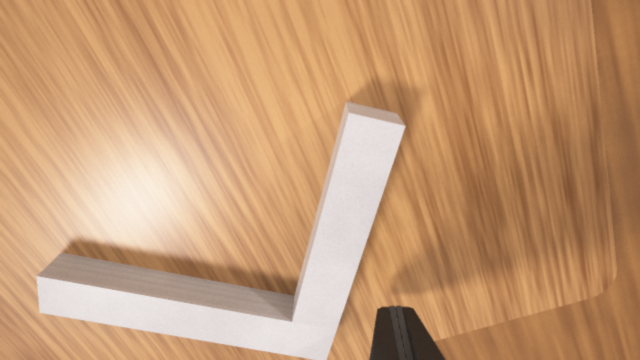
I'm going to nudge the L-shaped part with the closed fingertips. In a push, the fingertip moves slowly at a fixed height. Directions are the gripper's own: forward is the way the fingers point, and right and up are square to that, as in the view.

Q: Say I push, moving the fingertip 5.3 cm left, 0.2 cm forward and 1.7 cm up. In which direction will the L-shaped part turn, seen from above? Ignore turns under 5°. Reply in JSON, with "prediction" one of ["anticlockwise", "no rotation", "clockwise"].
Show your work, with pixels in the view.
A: The push goes from (394, 312) to (251, 278).
In the view, it goes mostly left.
The center of mass is at (253, 274). Projected to the push's height, it's at (252, 278).
The push's line passes through the center of mass.
Pushing left, through the center of mass, slides it with almost no turn.
Answer: {"prediction": "no rotation"}
